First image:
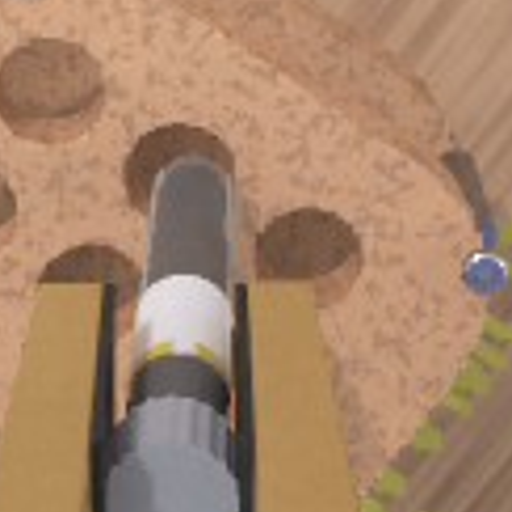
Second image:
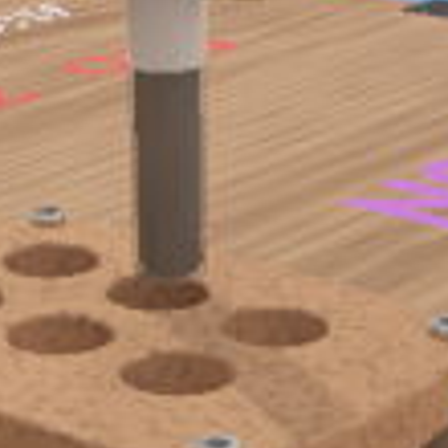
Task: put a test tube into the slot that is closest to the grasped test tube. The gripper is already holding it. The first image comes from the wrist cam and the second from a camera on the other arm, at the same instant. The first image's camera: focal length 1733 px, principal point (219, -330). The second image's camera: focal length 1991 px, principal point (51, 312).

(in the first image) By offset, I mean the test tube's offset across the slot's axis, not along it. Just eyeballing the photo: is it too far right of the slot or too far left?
It's too far right.
